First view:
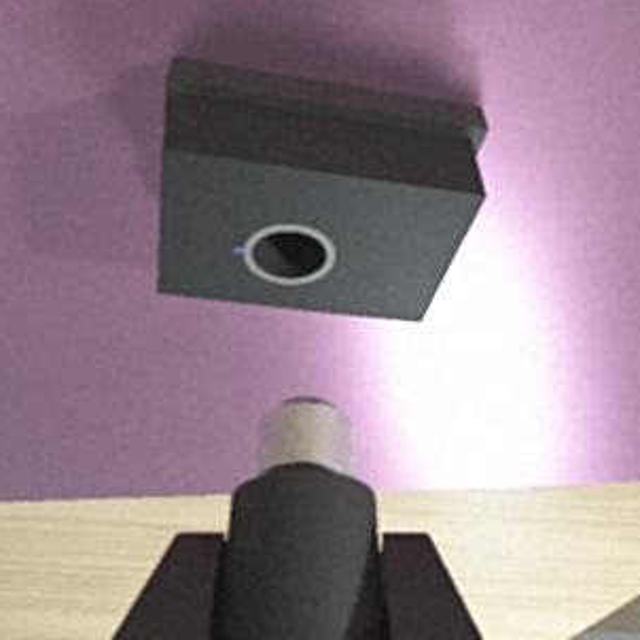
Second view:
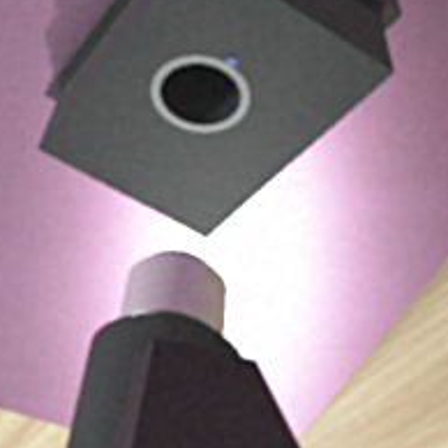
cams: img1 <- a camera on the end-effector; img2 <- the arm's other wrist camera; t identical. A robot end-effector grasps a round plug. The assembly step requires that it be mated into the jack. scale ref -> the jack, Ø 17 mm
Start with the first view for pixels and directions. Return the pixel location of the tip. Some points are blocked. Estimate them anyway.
[305, 412]

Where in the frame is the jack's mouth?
[289, 255]

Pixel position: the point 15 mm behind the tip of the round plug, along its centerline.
[303, 508]

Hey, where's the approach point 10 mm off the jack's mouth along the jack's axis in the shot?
[286, 293]

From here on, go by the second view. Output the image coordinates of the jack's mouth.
[200, 95]

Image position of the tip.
[178, 271]

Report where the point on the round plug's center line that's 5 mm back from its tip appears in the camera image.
[174, 300]

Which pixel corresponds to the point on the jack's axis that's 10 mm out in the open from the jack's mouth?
[195, 130]

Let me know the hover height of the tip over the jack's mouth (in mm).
36.2

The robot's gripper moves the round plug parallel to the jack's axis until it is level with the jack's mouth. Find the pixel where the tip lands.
[200, 114]

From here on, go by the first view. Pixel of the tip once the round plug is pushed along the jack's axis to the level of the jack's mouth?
[311, 249]

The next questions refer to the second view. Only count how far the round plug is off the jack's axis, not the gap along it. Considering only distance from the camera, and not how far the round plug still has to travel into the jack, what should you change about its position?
Move it closer to the camera

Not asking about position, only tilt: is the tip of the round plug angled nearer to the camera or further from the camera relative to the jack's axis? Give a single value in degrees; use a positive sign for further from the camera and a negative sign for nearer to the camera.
-1
